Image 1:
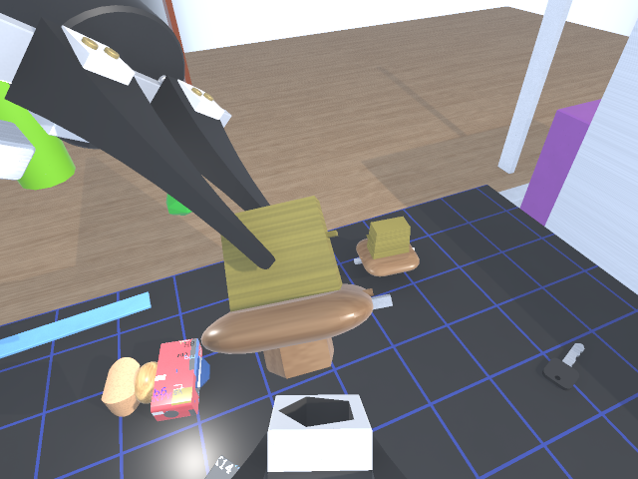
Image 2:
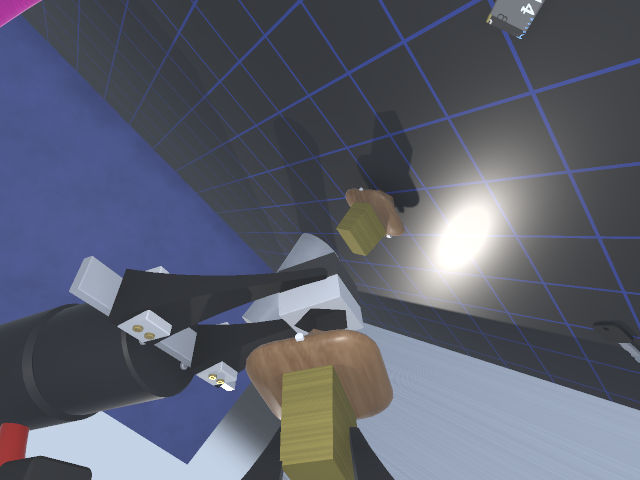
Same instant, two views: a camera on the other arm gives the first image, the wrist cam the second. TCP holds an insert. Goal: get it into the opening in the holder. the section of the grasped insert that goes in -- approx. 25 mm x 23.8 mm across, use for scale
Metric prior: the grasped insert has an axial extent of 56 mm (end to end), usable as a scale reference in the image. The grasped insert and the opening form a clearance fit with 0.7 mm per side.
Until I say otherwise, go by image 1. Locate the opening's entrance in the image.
(318, 410)
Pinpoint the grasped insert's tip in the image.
(303, 365)
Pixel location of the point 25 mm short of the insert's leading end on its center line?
(289, 294)
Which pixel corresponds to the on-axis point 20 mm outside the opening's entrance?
(318, 351)
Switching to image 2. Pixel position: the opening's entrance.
(323, 322)
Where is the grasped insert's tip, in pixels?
(322, 346)
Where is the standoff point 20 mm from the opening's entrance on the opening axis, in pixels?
(326, 361)
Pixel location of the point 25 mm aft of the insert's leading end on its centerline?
(321, 398)
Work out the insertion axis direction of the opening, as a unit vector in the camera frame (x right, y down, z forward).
[-0.08, -0.73, 0.68]
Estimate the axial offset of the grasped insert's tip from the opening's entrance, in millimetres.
15
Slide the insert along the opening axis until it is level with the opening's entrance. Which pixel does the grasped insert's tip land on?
(319, 317)
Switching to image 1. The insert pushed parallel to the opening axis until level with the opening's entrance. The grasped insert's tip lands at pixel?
(303, 409)
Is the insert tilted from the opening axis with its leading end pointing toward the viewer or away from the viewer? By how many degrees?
0°
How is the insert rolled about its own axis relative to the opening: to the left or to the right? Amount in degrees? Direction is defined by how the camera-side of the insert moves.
7° left
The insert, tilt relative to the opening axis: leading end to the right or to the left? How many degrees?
12° right
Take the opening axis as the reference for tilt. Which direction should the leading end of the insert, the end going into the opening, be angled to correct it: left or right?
left
